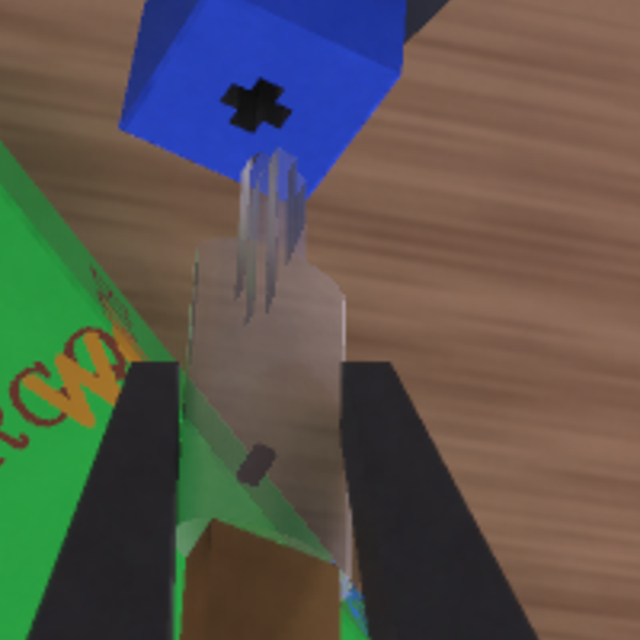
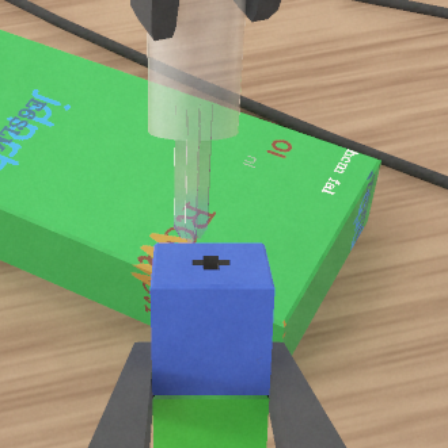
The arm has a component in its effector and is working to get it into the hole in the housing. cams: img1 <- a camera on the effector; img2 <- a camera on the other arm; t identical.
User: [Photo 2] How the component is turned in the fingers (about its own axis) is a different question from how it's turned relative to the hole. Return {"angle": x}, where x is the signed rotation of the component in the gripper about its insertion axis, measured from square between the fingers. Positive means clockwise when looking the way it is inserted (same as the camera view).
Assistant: {"angle": 26}

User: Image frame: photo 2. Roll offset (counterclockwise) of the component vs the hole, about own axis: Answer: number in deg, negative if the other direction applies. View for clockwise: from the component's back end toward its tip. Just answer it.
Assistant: 2

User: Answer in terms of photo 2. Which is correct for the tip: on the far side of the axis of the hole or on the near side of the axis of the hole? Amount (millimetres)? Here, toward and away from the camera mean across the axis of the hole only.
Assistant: far side, 1.7 mm

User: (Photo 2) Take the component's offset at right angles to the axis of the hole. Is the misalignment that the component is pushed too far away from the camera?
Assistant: Yes

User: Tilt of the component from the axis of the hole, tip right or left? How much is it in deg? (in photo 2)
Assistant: left, 1°

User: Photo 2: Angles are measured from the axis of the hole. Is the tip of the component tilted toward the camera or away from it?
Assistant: away

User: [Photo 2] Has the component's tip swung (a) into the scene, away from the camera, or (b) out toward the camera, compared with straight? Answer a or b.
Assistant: a

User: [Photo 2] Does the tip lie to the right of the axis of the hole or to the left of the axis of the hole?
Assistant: left

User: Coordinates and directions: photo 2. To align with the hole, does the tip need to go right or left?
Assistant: right
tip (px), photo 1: (274, 163)
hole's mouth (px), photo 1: (256, 106)
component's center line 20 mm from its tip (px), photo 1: (269, 340)
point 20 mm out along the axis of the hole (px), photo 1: (227, 318)
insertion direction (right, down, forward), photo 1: [0.10, -0.72, 0.69]
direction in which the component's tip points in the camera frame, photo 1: [0.04, -0.59, 0.80]
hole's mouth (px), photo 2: (211, 262)
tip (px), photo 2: (190, 236)
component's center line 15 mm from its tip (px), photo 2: (193, 120)
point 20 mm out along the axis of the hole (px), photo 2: (213, 95)
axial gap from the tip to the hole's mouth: 2.7 mm
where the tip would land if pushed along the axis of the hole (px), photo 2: (190, 257)
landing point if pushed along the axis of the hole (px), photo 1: (277, 137)
